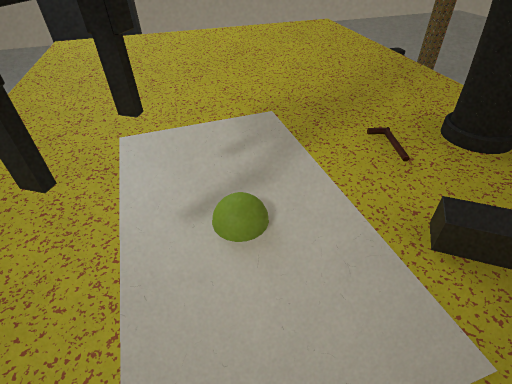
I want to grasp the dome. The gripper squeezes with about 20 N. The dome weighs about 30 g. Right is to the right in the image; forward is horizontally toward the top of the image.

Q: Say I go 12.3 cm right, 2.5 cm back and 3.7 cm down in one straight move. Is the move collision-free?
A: Yes.
